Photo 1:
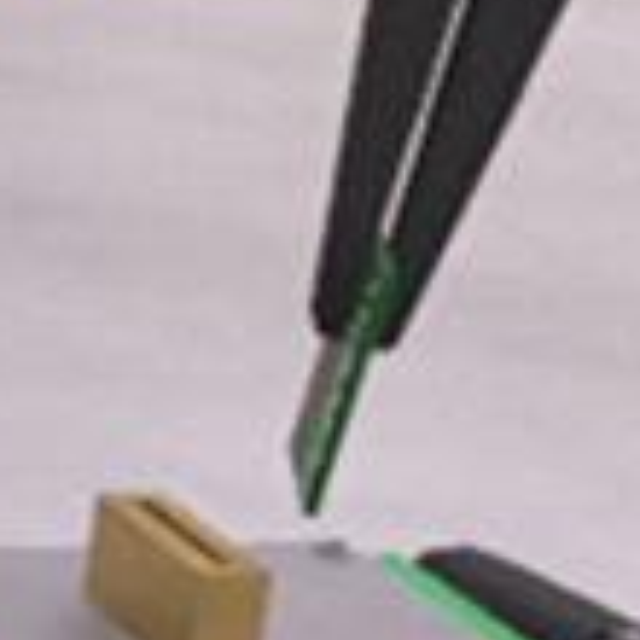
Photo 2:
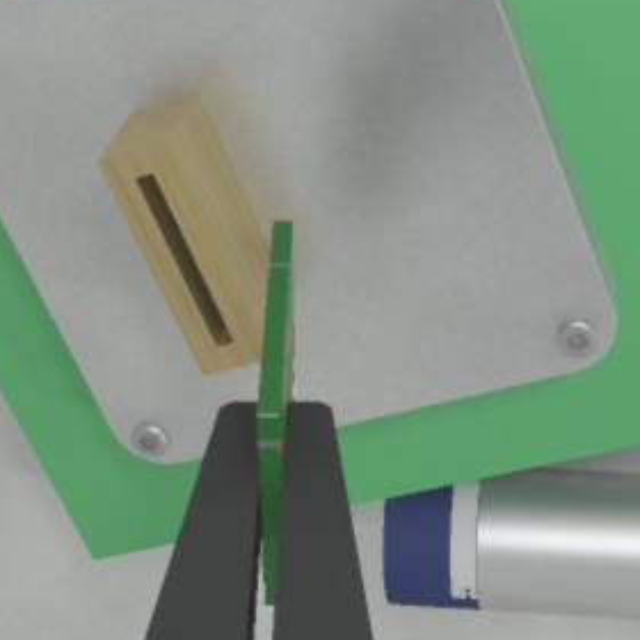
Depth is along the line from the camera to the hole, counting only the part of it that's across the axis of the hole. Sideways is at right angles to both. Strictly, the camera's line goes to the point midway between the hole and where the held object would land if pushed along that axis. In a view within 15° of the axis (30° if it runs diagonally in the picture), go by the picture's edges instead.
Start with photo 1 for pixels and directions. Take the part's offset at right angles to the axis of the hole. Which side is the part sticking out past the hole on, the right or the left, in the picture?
right

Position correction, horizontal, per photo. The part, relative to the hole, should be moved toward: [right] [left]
Left

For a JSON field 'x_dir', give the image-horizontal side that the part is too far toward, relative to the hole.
right

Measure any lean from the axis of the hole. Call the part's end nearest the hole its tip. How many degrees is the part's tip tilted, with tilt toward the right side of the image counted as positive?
-10°

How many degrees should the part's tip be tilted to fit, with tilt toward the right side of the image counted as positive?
10°

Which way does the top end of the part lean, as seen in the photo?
Right

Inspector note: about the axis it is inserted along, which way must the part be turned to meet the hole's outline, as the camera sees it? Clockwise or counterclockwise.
counterclockwise

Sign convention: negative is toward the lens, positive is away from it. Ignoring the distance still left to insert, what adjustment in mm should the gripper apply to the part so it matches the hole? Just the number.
-2

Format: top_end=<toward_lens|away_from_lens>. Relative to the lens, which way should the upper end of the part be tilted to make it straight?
top_end=away_from_lens

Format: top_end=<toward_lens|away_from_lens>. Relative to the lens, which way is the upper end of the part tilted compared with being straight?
top_end=toward_lens
